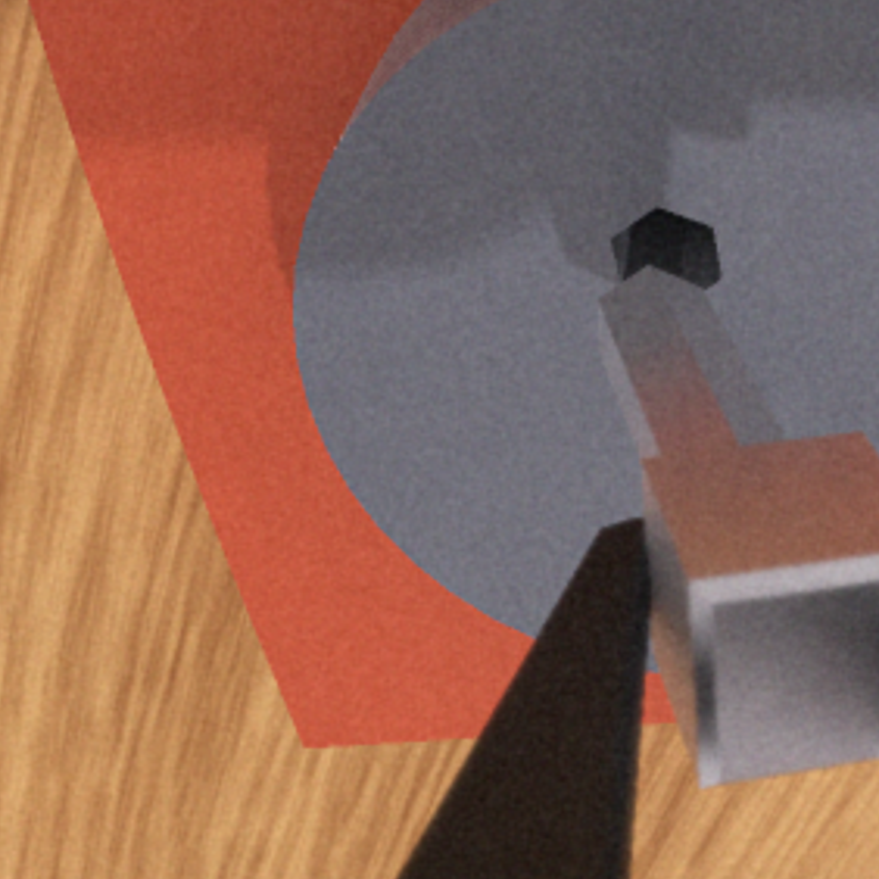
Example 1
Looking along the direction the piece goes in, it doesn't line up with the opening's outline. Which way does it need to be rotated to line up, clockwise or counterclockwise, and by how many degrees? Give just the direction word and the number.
counterclockwise 7.8
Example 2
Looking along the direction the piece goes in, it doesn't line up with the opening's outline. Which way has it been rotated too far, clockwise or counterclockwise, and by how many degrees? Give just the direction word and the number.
clockwise 7.8
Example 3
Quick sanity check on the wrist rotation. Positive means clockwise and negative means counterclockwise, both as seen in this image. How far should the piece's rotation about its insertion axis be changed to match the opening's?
-7.8°
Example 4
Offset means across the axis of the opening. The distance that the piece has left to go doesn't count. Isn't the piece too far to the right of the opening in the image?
No
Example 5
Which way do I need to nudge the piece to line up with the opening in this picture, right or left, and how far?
Right, 1 mm
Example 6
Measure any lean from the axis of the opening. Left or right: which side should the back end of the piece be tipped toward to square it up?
Left
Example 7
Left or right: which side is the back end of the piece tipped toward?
Right
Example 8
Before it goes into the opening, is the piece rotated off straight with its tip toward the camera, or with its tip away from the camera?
It's rotated with its tip away from the camera.
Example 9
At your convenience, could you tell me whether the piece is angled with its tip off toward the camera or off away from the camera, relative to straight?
Away
